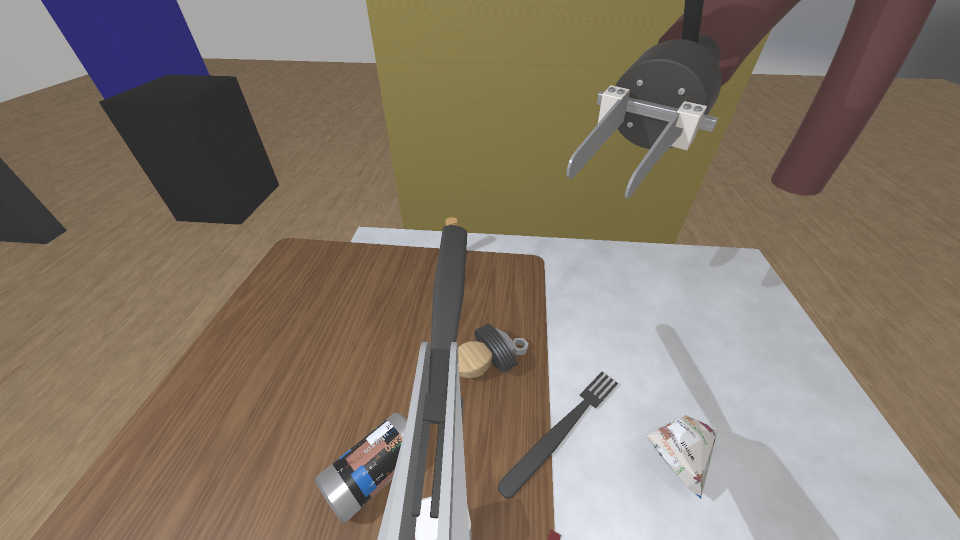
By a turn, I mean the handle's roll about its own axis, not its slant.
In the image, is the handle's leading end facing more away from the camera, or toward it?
away

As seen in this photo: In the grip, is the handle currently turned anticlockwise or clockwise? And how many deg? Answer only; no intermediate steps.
clockwise, 12°

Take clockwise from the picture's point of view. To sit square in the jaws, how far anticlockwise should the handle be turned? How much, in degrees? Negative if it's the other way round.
+12

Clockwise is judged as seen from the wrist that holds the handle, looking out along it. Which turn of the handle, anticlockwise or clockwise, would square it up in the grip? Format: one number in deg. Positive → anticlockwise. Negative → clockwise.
+12
